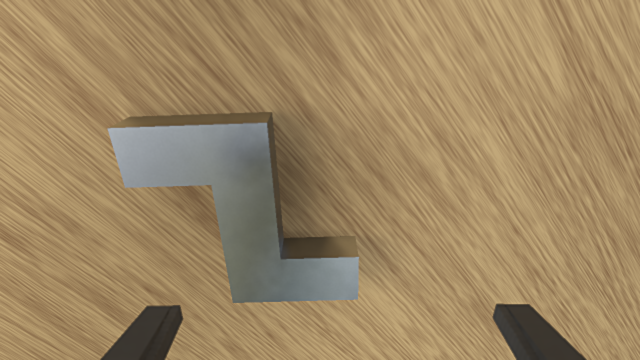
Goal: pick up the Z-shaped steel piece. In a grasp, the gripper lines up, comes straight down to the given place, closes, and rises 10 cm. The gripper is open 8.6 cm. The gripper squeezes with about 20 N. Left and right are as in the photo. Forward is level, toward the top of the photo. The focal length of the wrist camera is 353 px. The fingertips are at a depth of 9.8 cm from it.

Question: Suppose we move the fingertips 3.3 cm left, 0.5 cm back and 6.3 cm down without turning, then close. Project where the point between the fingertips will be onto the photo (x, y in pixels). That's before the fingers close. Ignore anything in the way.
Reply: (256, 211)

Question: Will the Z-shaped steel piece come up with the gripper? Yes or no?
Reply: Yes

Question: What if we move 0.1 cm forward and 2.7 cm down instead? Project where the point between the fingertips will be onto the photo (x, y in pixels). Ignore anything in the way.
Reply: (334, 249)

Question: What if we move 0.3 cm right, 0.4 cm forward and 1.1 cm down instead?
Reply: (347, 272)

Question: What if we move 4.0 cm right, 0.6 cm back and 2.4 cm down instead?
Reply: (450, 271)

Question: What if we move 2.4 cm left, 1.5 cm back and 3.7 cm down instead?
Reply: (270, 267)

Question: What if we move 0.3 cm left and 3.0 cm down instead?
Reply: (326, 246)

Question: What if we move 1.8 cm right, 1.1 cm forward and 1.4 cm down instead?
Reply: (397, 247)
